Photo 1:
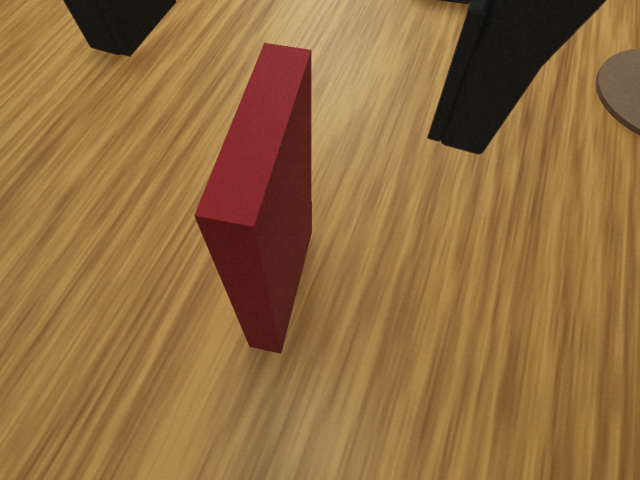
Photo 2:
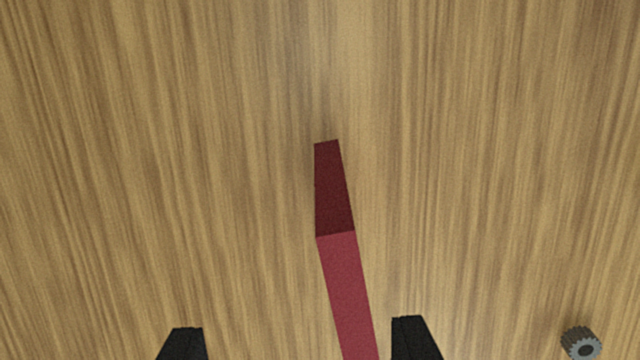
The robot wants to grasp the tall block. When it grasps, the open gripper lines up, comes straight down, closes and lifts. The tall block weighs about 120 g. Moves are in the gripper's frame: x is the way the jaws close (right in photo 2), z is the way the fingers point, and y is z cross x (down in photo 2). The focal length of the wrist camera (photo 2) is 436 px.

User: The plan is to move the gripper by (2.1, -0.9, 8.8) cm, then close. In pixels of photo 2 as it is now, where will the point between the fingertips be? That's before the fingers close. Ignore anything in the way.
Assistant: (344, 198)

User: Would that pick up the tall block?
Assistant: Yes

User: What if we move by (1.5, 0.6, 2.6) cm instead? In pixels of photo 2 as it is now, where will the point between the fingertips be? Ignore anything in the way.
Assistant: (341, 302)

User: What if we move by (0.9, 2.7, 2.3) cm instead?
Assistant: (329, 353)
